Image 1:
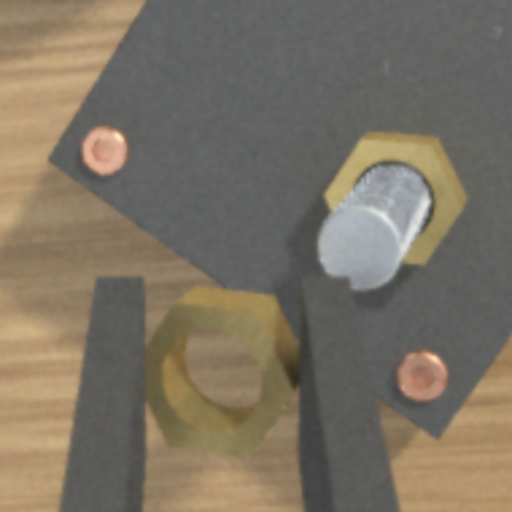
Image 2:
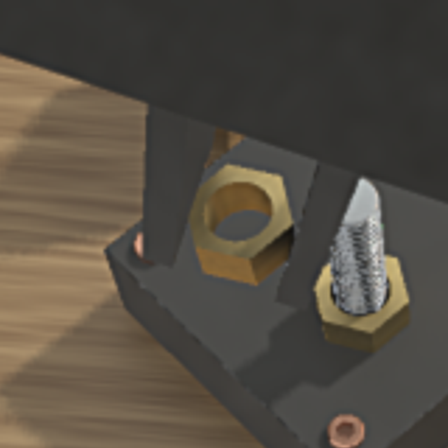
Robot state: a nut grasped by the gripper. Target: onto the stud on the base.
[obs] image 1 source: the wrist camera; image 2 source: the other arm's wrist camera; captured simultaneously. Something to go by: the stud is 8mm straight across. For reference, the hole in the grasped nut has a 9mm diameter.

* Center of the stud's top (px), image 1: (358, 248)
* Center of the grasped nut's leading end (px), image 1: (232, 358)
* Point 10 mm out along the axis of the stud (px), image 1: (341, 272)
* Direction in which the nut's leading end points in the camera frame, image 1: [0.28, -0.04, 0.96]
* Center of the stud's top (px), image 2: (349, 199)
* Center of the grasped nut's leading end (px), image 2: (246, 239)
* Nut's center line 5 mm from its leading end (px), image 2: (240, 218)
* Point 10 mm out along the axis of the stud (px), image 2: (344, 158)
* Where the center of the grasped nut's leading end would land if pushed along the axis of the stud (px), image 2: (248, 248)
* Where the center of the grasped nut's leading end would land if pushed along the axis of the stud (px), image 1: (237, 351)

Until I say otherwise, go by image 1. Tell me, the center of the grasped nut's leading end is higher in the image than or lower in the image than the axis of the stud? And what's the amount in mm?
Lower, 10.3 mm

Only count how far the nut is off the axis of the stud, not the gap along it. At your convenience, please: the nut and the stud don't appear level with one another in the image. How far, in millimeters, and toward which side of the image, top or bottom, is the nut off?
Toward the bottom, 10.3 mm

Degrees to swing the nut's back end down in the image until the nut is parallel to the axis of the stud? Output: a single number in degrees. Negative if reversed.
0

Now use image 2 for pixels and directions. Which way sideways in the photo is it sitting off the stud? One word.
left
